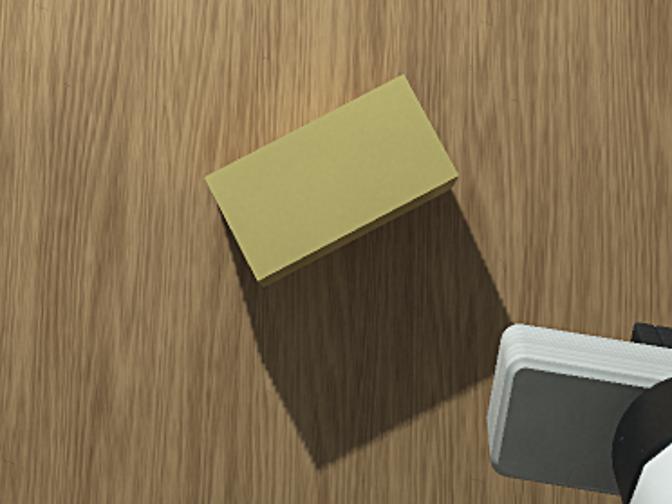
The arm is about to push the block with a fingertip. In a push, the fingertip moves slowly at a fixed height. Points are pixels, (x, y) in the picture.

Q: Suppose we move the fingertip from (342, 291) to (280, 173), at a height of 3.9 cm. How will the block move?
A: It slides, and turns clockwise by about 40° (seen from above).
